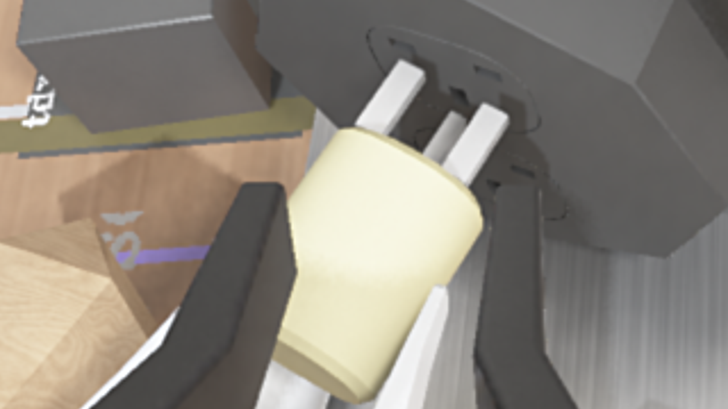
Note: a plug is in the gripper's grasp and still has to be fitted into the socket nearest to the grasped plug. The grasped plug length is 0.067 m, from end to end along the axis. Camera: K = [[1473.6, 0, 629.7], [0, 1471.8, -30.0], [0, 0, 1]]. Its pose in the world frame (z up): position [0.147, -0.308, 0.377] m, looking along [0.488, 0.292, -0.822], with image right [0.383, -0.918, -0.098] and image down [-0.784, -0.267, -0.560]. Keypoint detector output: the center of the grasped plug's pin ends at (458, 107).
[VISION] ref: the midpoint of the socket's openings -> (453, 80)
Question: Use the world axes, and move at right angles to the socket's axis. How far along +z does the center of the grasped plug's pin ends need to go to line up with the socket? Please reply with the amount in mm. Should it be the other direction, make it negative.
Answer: 2
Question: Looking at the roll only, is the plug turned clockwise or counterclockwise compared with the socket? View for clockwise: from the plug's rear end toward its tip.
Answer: Clockwise
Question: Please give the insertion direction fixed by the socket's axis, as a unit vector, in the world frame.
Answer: [1.00, 0.00, 0.00]
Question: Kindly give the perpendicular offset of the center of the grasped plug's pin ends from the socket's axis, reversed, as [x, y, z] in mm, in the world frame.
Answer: [0.0, 3.4, 2.0]
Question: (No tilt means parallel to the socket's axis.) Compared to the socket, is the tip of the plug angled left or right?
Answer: Right.
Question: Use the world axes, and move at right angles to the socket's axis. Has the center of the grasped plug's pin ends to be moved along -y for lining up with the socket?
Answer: No
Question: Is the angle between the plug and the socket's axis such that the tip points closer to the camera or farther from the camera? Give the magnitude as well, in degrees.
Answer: Closer, 3°
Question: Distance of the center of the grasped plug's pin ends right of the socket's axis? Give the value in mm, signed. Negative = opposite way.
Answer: 4
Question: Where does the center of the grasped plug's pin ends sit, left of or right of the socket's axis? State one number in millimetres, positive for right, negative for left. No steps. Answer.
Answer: 4
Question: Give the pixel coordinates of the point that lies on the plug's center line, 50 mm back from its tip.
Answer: (335, 291)
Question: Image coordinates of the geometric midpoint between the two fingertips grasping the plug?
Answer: (351, 259)
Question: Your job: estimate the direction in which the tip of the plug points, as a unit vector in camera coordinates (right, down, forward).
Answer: [0.48, -0.75, 0.45]
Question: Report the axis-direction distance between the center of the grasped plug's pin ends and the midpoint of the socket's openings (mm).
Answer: 5 mm
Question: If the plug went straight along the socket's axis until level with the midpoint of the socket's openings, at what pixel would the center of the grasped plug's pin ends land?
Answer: (468, 89)
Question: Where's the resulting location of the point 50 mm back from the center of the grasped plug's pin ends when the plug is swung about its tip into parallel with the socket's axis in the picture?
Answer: (355, 300)
